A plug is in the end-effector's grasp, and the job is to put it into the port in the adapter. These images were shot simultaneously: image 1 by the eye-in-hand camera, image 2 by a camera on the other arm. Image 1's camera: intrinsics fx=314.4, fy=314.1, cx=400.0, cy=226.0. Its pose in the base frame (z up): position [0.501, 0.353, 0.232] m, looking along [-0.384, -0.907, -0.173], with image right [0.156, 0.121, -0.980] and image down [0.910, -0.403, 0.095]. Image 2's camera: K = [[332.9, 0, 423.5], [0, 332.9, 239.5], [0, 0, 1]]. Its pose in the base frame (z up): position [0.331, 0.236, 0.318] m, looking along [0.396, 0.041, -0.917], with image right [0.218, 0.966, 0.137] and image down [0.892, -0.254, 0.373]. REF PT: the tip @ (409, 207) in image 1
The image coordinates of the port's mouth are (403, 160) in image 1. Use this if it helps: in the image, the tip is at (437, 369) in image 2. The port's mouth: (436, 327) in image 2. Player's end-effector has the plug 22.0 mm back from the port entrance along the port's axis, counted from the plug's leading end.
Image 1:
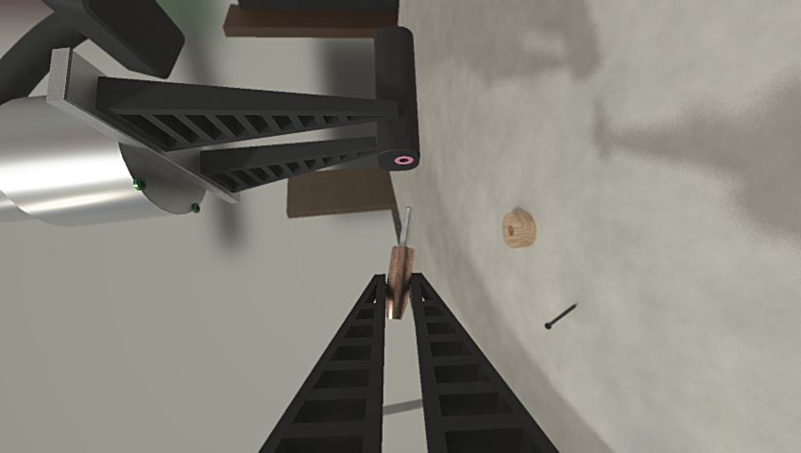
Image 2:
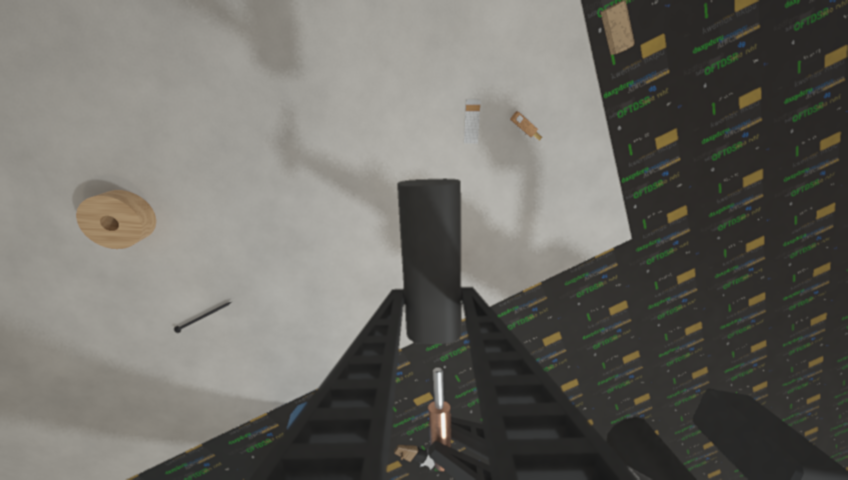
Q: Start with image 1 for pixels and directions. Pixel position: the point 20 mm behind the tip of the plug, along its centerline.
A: (402, 253)
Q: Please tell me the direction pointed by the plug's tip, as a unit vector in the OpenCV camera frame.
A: [0.14, -0.97, 0.22]
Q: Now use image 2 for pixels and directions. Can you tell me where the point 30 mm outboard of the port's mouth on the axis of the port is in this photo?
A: (438, 386)
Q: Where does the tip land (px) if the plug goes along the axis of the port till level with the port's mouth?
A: (436, 326)
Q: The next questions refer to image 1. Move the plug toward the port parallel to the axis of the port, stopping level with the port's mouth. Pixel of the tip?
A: (407, 160)
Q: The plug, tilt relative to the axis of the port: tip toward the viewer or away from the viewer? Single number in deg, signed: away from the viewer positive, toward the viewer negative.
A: 0.8
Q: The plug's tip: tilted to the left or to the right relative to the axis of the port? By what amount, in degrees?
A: 10.4° right
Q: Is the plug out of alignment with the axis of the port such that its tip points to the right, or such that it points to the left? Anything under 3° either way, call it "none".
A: Right
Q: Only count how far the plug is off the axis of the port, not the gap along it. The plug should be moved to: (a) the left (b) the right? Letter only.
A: a
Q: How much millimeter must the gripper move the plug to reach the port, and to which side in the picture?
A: 1.4 mm to the left
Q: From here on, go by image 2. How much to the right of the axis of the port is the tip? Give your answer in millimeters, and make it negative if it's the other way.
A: -0.1
